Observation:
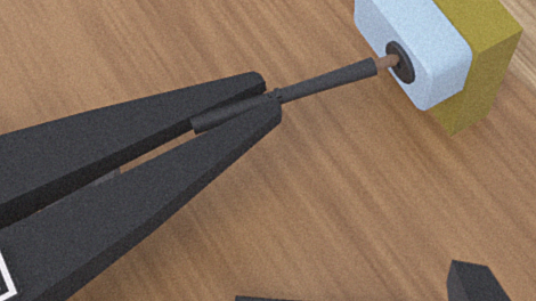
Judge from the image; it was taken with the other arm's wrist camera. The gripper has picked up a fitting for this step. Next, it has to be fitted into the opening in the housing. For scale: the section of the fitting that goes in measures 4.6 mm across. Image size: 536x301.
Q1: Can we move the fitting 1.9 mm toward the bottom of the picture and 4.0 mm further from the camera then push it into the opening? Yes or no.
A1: No. Tilt the fitting's rear end 9 degrees toward the bottom of the picture and 3 degrees nearer to the camera, pivoting on its tip. Then make that move, and guide it straight in.
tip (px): (397,58)
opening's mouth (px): (397,64)
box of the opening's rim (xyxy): [394, 58, 401, 69]
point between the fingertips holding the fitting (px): (271,94)
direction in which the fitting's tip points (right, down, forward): [0.91, -0.31, 0.28]
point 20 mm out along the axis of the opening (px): (352,88)

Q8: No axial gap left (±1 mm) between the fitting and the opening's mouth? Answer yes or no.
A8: yes
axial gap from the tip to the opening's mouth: 0.4 mm
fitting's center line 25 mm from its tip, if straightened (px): (340,88)
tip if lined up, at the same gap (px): (396,64)
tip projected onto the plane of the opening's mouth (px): (398,57)
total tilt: 10 degrees
